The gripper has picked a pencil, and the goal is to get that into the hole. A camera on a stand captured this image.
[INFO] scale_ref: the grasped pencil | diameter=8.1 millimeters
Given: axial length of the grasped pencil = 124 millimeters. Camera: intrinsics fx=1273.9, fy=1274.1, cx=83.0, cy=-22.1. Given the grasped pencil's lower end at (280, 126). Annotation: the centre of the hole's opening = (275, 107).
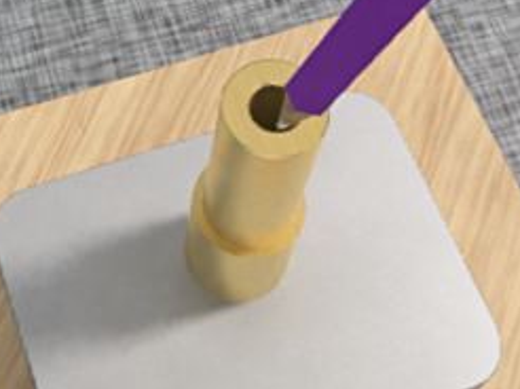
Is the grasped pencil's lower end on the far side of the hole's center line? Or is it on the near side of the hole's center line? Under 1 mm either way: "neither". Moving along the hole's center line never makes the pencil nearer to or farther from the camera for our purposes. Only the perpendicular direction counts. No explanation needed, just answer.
Near side
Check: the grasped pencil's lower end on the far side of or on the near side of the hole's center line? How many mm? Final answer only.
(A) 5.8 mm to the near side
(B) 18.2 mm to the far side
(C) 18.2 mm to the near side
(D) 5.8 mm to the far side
A
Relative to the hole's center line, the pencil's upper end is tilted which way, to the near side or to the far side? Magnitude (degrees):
Near side, 5°
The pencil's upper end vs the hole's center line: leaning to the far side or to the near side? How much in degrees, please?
Near side, 5°
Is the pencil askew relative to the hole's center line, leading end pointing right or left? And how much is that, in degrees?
Left, 9°
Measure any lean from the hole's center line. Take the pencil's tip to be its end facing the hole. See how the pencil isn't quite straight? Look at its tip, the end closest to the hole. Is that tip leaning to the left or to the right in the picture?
Left
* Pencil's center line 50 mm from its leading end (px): (379, 13)
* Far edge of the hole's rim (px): (281, 84)
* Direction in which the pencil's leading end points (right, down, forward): [-0.11, 0.40, 0.91]
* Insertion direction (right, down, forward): [0.01, 0.52, 0.85]
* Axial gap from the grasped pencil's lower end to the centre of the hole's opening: 5.2 mm
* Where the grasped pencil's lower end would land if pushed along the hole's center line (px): (276, 139)
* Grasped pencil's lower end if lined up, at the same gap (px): (278, 93)
